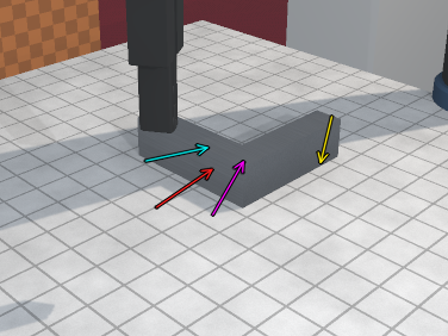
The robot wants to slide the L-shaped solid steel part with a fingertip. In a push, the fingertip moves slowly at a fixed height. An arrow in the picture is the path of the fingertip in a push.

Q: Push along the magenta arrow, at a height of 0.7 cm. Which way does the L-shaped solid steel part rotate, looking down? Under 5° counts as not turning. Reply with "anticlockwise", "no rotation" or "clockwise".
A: anticlockwise
